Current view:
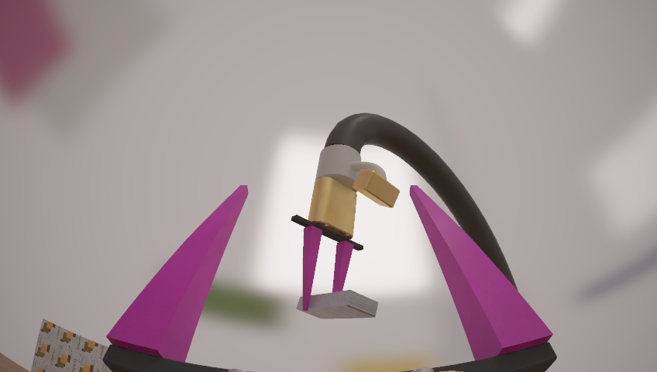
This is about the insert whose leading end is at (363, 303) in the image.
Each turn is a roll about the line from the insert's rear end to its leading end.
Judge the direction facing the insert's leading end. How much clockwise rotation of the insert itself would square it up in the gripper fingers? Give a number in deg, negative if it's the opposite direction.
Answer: -10

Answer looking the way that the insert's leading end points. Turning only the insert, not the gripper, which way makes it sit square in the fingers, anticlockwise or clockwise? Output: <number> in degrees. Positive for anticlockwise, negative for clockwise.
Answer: -10

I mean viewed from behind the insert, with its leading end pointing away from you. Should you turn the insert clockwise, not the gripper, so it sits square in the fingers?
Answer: yes

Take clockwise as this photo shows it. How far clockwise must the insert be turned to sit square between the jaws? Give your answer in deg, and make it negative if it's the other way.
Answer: -10

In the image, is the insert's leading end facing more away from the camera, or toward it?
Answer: toward
